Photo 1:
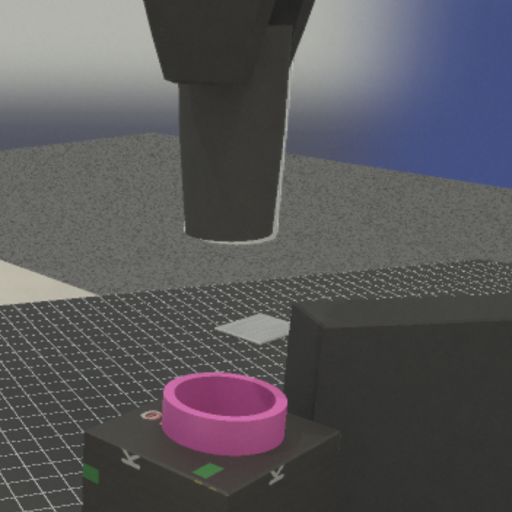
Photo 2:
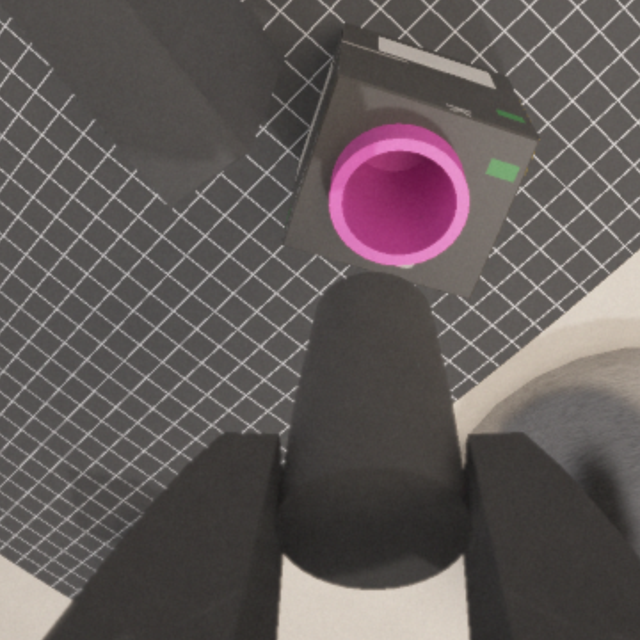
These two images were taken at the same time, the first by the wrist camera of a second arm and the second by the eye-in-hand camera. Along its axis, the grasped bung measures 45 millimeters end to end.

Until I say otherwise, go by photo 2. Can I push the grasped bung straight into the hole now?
No. Swing the grasped bung's back end 3° towards the camera, pivoting on its tip. Shift the grasped bung 5.4 mm right and 3.3 mm towards the camera. Then slide it straight in.
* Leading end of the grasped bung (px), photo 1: [228, 232]
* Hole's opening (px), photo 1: [224, 395]
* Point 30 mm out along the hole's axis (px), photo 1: [233, 273]
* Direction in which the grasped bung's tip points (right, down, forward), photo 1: [0.04, 0.95, 0.29]
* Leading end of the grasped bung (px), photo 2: [373, 321]
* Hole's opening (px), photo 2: [399, 204]
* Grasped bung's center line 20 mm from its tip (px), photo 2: [373, 401]
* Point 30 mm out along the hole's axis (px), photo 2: [404, 278]
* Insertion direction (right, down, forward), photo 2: [0.00, -0.38, 0.93]
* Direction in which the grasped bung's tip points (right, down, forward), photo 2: [0.00, -0.42, 0.91]
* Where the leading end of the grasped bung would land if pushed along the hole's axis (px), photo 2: [373, 219]
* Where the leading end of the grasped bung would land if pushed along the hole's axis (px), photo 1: [217, 384]
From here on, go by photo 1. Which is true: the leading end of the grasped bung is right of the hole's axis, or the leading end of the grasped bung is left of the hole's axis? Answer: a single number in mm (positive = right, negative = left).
-1.9
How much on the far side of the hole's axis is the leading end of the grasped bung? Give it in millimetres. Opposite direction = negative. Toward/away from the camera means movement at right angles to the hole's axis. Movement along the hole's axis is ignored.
6.0
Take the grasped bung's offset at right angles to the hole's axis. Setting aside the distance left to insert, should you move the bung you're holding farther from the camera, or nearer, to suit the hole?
Nearer
